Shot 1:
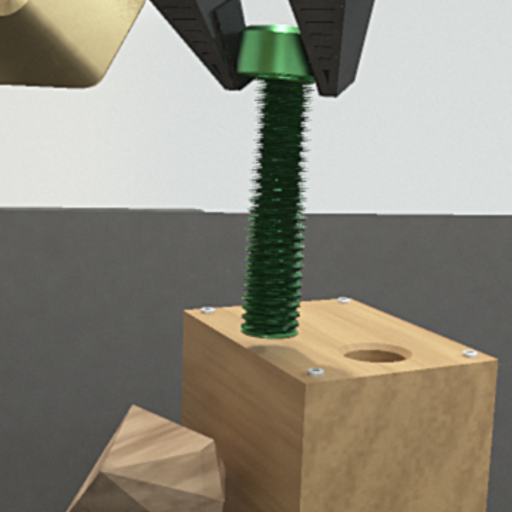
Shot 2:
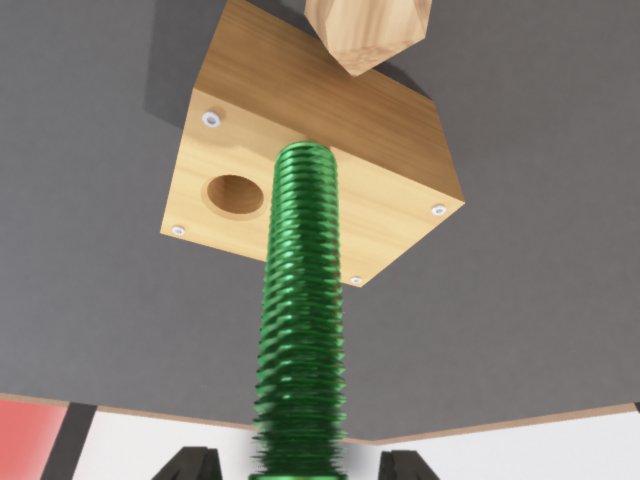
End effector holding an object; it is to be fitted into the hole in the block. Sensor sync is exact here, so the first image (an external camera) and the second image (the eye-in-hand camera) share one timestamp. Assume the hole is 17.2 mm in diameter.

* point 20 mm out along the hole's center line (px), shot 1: [379, 280]
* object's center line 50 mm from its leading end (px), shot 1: [281, 143]
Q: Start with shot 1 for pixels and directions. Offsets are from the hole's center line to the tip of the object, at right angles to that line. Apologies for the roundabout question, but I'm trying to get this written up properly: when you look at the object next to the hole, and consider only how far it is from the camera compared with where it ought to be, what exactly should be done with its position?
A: Move it farther from the camera
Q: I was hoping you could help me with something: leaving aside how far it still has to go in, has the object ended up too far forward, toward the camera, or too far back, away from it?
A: forward
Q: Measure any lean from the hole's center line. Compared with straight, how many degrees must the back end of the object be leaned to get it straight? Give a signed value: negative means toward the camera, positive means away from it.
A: -3°
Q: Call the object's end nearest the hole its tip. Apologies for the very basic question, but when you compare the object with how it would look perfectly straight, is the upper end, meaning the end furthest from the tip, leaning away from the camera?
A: Yes
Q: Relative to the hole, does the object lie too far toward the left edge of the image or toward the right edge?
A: It lies too far toward the left edge.
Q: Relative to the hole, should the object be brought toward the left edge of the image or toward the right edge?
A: It should be brought toward the right edge.
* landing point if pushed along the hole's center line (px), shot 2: [306, 151]
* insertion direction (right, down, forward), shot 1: [-0.06, 0.98, 0.17]
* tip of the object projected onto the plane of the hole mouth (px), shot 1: [268, 350]
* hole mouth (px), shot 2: [235, 199]
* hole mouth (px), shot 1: [375, 352]
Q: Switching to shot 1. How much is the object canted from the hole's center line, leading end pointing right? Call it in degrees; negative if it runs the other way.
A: -1
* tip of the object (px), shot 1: [269, 333]
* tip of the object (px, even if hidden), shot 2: [306, 164]
